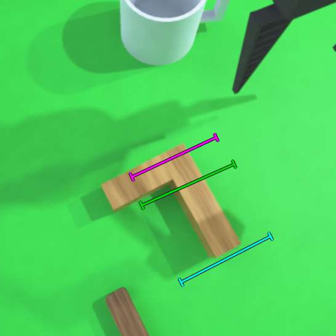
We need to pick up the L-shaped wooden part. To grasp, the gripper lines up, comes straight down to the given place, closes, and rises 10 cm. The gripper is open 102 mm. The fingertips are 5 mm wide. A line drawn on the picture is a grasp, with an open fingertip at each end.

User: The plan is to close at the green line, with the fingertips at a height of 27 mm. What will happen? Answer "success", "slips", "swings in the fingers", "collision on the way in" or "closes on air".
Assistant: success
